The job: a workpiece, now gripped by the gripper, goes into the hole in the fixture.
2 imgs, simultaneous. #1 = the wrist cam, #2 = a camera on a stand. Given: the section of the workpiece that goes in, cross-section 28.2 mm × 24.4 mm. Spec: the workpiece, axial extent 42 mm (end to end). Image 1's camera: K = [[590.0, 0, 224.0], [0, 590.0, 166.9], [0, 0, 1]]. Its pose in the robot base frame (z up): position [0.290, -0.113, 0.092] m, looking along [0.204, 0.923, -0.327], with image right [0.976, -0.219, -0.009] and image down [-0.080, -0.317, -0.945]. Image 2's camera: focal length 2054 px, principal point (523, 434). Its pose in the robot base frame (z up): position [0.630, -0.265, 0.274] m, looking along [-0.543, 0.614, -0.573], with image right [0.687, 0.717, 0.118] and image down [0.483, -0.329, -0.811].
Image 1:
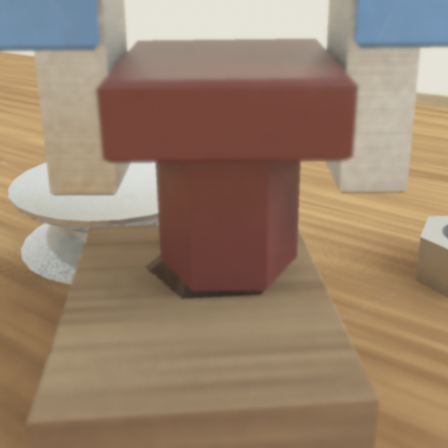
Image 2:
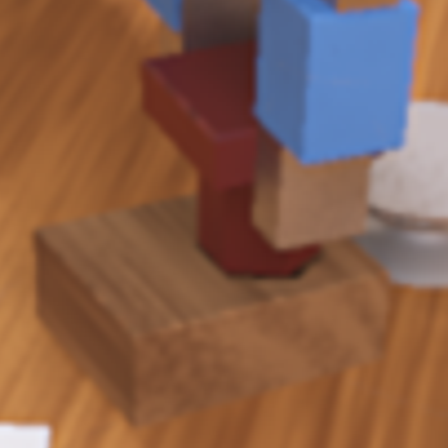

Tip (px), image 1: (228, 260)
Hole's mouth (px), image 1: (217, 263)
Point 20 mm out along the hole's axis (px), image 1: (215, 174)
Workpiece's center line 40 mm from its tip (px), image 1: (226, 69)
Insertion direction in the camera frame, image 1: [0.01, 0.95, 0.33]
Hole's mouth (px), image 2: (262, 248)
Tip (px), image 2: (260, 249)
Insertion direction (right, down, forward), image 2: [-0.12, 0.81, 0.57]
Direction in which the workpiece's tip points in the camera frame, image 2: [-0.08, 0.80, 0.59]
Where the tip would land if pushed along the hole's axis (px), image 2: (259, 255)
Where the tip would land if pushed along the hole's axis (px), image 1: (228, 267)
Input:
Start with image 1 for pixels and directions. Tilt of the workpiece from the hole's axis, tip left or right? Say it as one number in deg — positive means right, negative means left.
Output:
0
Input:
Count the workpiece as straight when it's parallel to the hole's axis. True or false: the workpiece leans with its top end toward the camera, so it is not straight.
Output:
True
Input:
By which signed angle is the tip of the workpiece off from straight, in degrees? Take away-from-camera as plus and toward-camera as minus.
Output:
+2°
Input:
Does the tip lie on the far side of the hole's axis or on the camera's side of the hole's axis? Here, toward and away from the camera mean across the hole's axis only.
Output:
Camera's side
